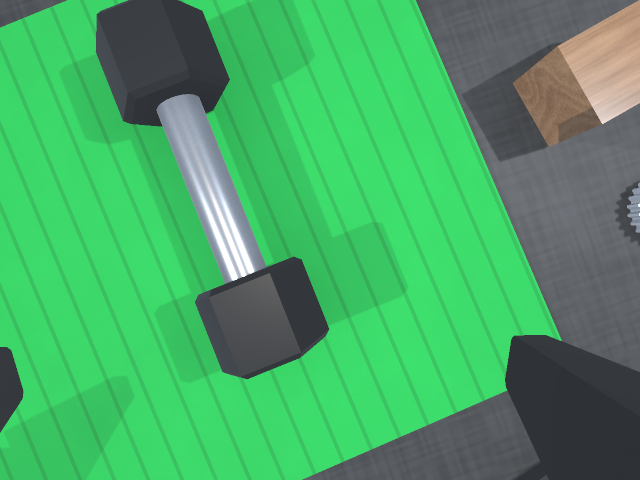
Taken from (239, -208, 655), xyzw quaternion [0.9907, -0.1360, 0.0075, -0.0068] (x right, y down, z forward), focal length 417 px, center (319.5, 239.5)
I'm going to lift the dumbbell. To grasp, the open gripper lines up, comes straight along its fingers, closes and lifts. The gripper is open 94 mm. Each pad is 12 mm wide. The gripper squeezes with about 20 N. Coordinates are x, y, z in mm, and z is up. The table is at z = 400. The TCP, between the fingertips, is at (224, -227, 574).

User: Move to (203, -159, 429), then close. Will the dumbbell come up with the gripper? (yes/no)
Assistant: no

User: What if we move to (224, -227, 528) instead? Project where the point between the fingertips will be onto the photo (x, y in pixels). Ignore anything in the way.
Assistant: (285, 320)
